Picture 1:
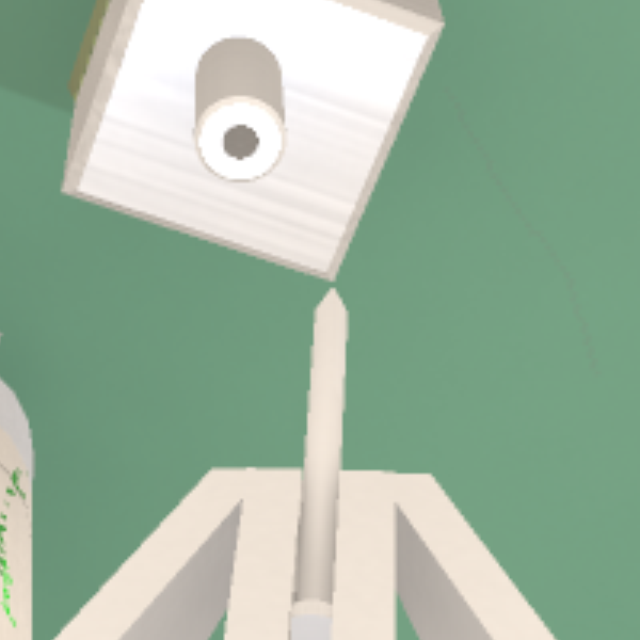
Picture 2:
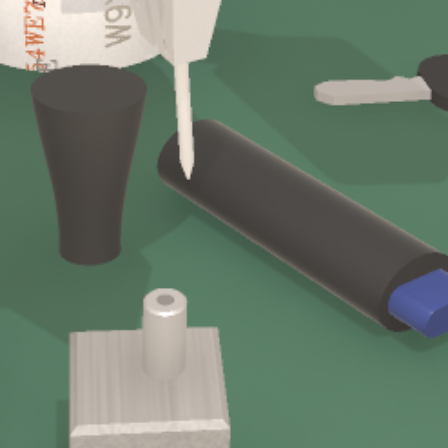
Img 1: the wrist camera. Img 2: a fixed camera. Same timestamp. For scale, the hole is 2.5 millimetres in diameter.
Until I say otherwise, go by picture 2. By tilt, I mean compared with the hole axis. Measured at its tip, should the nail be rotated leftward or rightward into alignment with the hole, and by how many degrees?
Leftward, 5°

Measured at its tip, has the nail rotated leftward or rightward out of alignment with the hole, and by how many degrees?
Rightward, 5°

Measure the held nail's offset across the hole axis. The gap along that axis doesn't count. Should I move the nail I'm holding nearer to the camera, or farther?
I should move it farther.

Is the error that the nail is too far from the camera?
No

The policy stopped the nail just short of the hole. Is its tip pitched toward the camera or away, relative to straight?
Its tip is pitched toward the camera.

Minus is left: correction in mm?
-3 mm

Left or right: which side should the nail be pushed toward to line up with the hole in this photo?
left
